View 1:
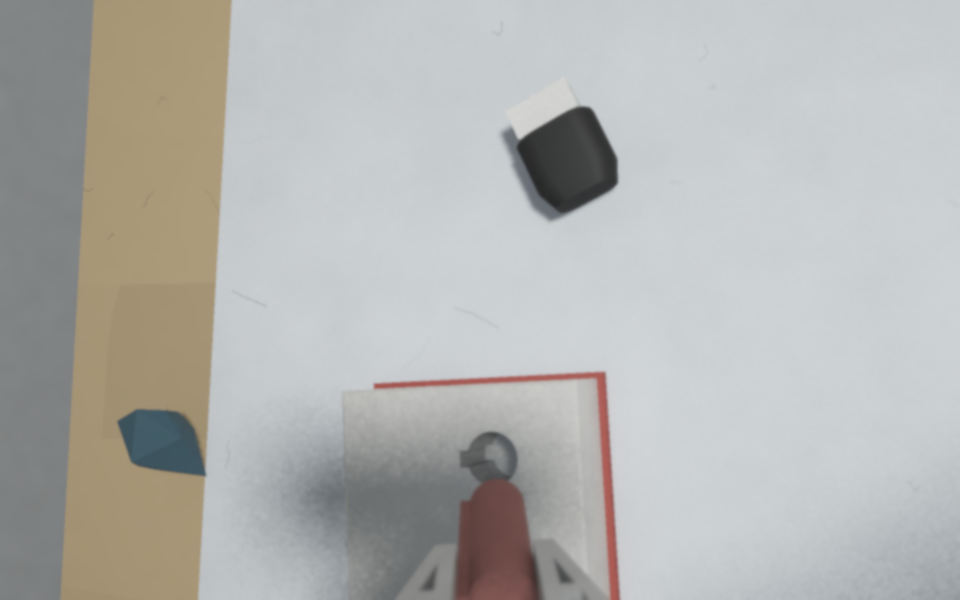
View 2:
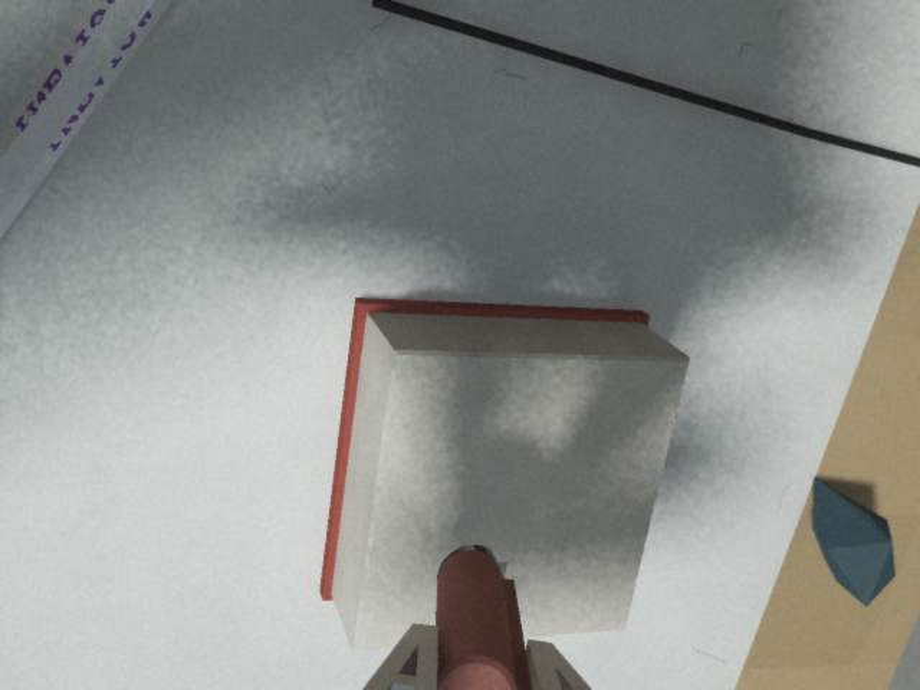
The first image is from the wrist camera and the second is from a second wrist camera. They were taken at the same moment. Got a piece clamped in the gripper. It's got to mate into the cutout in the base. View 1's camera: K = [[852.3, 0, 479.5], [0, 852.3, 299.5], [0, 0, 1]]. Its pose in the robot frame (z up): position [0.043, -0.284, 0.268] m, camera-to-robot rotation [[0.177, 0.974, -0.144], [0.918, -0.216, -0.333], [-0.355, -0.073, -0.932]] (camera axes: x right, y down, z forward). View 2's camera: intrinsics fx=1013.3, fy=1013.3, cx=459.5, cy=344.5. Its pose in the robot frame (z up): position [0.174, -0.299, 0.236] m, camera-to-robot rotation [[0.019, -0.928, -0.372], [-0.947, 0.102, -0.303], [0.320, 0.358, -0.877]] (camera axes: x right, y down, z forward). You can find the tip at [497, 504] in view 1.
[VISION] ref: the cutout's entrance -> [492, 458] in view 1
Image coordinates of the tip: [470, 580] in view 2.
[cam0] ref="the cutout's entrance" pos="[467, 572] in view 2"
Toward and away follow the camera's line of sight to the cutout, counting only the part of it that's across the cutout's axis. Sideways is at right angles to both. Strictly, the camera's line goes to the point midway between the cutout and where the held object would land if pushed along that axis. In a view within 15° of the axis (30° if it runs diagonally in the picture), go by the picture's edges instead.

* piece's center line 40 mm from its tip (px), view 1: [502, 583]
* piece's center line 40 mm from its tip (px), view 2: [473, 672]
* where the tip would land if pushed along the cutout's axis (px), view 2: [444, 537]
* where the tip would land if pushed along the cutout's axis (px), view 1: [518, 494]
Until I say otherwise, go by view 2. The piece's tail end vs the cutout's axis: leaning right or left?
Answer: left
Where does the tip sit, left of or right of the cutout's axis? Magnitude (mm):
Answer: left, 0.4 mm
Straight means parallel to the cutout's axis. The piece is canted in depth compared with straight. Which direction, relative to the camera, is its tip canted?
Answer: Away from the camera
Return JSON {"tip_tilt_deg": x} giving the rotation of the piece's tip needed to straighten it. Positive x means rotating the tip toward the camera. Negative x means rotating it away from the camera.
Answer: {"tip_tilt_deg": 22}
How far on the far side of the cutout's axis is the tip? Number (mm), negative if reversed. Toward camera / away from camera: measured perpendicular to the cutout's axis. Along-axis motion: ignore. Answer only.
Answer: -10.9
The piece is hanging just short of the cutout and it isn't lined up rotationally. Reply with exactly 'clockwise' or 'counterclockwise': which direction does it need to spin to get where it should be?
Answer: counterclockwise
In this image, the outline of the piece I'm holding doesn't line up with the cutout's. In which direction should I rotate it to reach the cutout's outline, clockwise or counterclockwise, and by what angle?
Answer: Counterclockwise, 2°.
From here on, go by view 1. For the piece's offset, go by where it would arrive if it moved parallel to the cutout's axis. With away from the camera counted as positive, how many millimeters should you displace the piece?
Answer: 3.4 mm
